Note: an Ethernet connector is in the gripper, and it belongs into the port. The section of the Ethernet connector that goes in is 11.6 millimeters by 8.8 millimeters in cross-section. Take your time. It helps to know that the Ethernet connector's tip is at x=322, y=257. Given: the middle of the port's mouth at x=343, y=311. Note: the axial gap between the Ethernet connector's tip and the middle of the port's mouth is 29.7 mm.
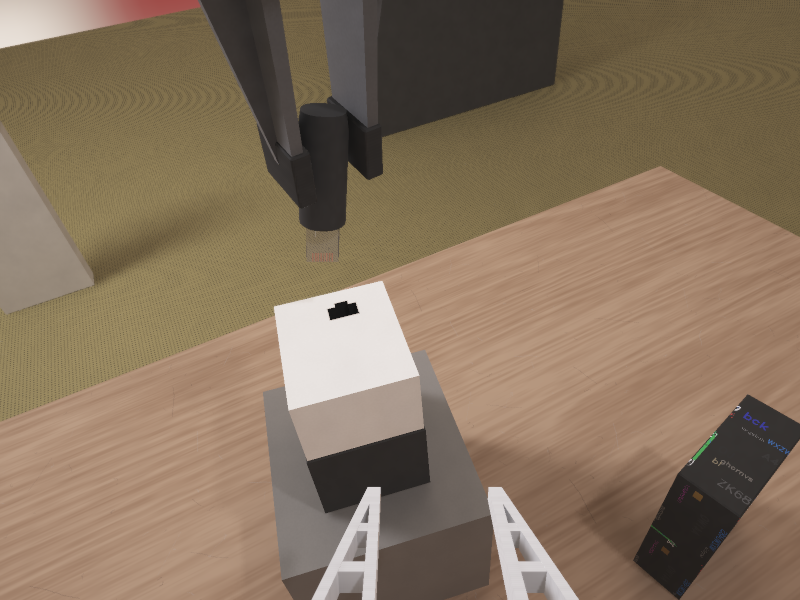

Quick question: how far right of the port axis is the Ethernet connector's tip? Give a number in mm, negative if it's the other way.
-3
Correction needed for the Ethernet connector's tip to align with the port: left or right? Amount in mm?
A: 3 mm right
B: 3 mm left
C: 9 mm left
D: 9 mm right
A
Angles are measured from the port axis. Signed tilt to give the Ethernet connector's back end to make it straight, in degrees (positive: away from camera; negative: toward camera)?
-3°
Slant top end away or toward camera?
toward
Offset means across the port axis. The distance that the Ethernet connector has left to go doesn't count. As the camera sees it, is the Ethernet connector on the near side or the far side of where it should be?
the near side
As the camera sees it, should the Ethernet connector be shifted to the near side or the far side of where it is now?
the far side
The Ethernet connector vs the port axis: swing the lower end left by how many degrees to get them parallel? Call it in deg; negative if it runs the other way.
-11
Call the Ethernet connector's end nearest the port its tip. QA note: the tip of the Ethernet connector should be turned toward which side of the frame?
Right
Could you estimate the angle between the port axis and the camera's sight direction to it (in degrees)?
48
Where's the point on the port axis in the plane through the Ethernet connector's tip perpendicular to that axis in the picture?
x=330, y=253
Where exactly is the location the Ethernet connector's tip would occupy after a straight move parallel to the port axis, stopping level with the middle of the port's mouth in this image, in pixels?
x=335, y=315
